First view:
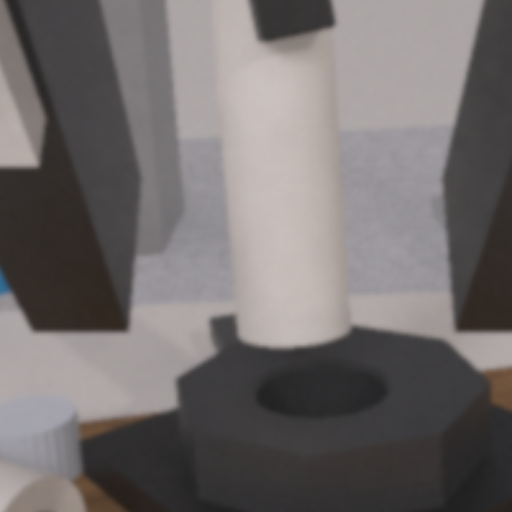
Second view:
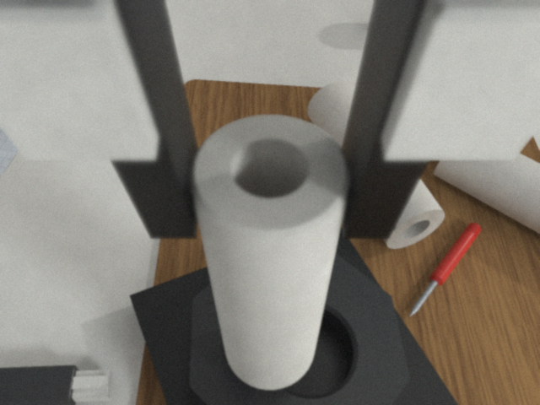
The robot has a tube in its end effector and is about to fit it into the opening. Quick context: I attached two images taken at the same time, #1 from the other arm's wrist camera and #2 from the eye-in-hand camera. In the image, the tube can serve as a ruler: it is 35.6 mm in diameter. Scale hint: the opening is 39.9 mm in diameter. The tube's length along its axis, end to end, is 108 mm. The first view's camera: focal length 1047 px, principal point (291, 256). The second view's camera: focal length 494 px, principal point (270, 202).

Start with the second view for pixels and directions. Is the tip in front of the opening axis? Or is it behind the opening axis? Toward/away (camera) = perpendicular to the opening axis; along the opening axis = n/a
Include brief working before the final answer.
The second view: tip at (270, 343), opening at (308, 346)
The first view: tip at (294, 329), opening at (321, 386)
Let g be the gap along the axis, d the offset away from the second view's camera, and s the offset to the right in the second view
s ≈ -15.0 mm
In the second view it looks -5.5 mm out along the axis: 0.38 g + 0.92 d + 0.08 s = -5.5
In the first view it looks 18.2 mm out along the axis: 0.91 g - 0.06 d - 0.4 s = 18.2
Solving: g = 12.8 mm, d = -9.9 mm
So: In front

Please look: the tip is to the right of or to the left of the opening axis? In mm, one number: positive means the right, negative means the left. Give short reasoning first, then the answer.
Tip at (270, 343), opening at (308, 346)
Gap along the axis ≈ 12.6 mm
Pushed straight in, it lands at (267, 354)
Its miss has a component of 36.0 px to the left
Scale that way ≈ 2.39 px/mm
Offset = 36.0 / 2.39 = 15.1 mm
So: -15.1

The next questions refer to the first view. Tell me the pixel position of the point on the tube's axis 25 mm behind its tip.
(289, 252)

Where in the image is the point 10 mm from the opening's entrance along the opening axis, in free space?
(319, 356)

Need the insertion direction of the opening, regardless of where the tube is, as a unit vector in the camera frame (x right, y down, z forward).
[0.06, 0.96, 0.29]

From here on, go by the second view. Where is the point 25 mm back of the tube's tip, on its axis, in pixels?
(270, 318)

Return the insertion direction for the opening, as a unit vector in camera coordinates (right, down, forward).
[-0.09, 0.59, 0.80]

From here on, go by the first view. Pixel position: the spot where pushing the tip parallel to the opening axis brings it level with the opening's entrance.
(296, 367)

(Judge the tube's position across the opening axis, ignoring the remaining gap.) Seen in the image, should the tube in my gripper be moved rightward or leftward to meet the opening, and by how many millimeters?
Rightward, 7.2 mm

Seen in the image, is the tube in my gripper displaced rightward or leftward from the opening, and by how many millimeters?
Leftward, 7.2 mm
